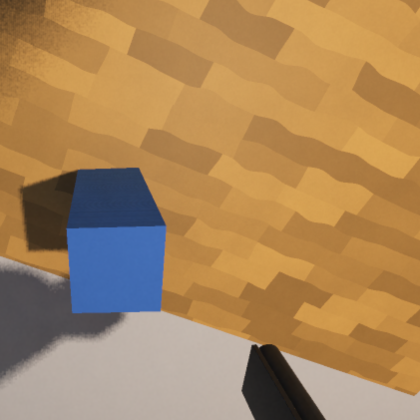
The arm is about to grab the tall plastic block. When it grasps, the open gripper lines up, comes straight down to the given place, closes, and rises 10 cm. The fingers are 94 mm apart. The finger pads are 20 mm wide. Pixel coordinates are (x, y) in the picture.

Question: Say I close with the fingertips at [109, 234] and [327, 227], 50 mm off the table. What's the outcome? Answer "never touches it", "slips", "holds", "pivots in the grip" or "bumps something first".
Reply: bumps something first
